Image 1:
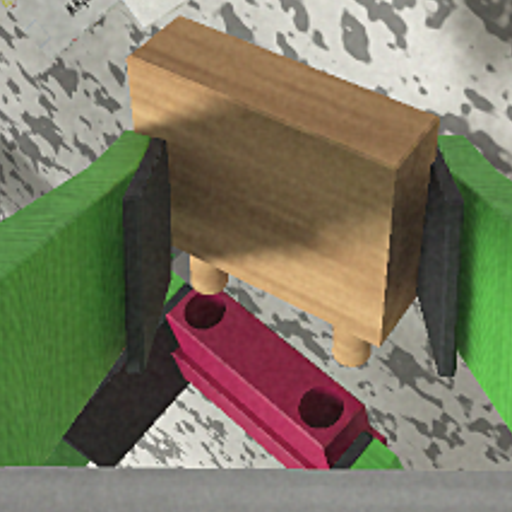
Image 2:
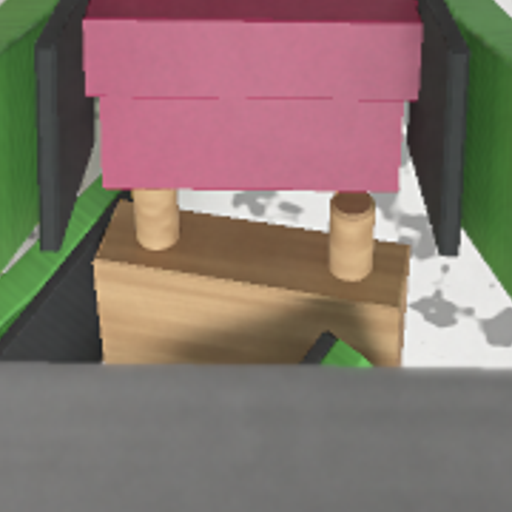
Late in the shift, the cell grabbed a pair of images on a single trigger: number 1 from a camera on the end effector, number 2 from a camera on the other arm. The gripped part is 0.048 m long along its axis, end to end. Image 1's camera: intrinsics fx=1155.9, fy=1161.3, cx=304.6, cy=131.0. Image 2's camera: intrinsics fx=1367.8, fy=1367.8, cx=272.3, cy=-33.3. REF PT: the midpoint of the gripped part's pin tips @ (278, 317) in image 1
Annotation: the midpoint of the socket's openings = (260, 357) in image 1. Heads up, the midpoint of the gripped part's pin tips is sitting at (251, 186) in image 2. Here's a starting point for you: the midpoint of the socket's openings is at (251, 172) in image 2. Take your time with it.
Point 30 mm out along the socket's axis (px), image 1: (224, 260)
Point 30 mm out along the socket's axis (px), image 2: (248, 367)
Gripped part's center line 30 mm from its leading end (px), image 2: (254, 334)
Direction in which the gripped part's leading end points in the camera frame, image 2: [0.00, -0.81, -0.58]
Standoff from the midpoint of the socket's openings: 5 mm
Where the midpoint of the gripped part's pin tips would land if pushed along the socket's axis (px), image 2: (252, 151)
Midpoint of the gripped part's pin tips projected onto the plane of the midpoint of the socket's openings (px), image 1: (283, 332)
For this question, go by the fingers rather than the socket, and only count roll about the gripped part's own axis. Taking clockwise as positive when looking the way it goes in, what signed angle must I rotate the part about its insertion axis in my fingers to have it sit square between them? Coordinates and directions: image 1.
-32°
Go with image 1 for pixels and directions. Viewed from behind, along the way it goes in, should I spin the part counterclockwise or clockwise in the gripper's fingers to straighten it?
counterclockwise
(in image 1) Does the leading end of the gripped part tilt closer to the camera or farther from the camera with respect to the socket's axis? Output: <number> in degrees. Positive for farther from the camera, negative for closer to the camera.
-8
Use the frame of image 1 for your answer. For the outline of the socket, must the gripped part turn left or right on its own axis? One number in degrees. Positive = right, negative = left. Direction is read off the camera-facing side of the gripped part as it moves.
-12
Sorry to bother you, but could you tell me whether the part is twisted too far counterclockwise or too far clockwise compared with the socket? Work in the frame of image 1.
Counterclockwise
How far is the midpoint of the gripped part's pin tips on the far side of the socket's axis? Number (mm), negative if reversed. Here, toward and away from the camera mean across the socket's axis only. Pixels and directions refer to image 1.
3
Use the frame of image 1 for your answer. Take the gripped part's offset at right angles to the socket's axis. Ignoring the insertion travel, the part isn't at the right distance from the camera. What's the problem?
It's too far from the camera.
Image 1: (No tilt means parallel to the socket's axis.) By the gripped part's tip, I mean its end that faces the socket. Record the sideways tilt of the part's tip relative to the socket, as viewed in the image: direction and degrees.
Left, 12°
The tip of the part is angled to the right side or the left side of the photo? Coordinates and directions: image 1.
It is angled to the left side.
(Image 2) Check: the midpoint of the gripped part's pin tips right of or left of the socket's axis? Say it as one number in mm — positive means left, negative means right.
0
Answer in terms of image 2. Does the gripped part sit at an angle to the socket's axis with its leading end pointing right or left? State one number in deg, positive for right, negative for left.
-1
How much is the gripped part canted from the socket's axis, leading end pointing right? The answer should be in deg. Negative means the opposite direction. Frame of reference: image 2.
-1
